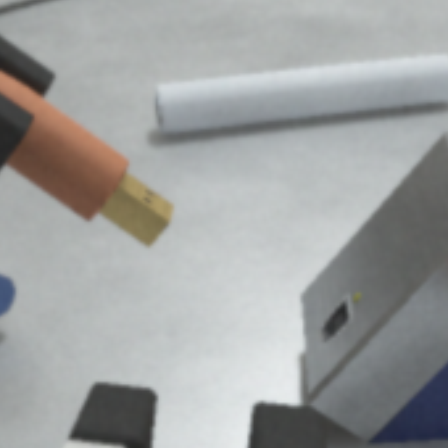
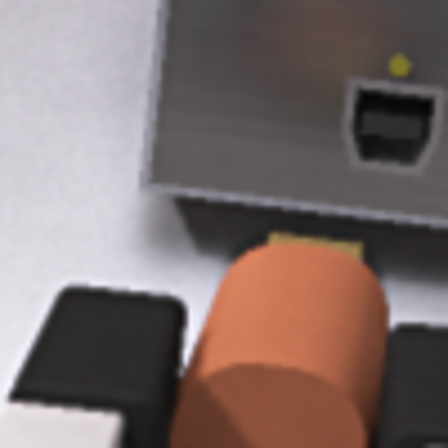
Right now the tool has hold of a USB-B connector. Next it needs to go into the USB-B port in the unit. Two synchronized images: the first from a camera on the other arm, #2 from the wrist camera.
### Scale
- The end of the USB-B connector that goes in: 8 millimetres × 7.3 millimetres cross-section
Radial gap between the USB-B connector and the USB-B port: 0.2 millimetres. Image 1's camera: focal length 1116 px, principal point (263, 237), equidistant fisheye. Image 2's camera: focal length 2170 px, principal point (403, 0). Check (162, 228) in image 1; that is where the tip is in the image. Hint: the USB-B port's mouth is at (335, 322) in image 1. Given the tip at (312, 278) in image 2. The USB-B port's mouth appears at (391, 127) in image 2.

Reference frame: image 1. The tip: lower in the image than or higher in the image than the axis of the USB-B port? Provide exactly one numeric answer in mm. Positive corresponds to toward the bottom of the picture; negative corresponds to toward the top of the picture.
3.7
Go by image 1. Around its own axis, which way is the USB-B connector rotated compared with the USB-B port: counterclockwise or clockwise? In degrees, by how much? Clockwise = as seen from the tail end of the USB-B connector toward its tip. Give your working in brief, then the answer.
Across its tip, its midline runs from (150, 242) to (173, 214)
Matched to the USB-B port, that would run from (150, 242) to (173, 214)
So it's rolled about 0°
So: 0 deg
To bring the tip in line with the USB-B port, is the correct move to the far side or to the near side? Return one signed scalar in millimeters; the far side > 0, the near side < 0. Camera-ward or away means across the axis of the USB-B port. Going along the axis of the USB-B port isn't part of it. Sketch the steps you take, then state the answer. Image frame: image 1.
Image 1: tip at (162, 228), USB-B port at (335, 322)
Image 2: tip at (312, 278), USB-B port at (391, 127)
Let g be the gap along the axis, d the offset away from image 1's camera, and s the offset downward in image 1
s ≈ 3.7 mm
In image 1 it looks 36.5 mm out along the axis: 0.93 g + 0.36 d = 36.5
In image 2 it looks -7.2 mm across the axis (right is positive): -0.97 d + 0.25 s = -7.2
Solving: g = 36.0 mm, d = 8.4 mm
So: -8.4
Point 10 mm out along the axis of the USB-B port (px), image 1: (293, 294)
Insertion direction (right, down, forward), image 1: [0.79, 0.55, 0.27]
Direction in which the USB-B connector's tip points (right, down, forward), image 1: [0.79, 0.56, 0.23]
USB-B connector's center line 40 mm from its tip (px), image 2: (270, 438)
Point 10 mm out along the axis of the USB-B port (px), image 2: (391, 149)
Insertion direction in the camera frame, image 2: [-0.01, -0.15, 0.99]
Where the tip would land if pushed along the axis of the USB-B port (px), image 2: (323, 181)
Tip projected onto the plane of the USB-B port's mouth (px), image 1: (311, 329)
